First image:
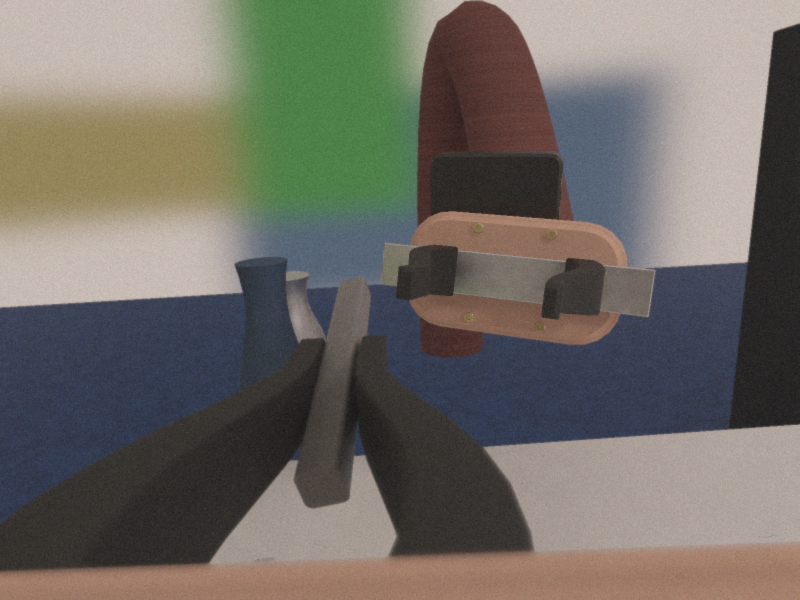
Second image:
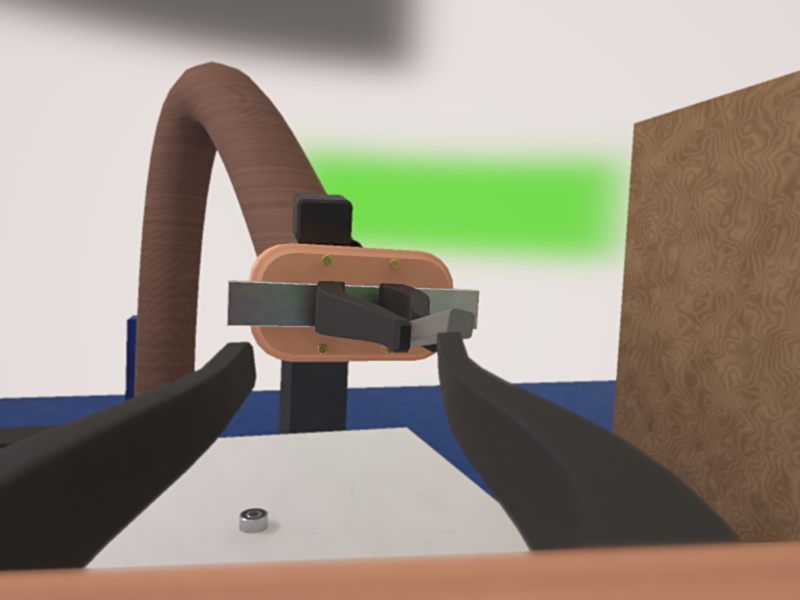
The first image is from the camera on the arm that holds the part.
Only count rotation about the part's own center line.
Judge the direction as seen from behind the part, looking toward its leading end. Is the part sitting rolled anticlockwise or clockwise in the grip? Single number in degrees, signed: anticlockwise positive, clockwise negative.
+12.0
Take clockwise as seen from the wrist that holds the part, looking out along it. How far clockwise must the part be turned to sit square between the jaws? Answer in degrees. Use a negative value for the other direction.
+12.0
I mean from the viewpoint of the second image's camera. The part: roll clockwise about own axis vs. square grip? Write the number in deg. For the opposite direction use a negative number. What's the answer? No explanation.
+12.0
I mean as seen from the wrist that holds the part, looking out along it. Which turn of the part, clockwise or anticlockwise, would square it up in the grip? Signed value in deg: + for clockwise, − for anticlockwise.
+12.0
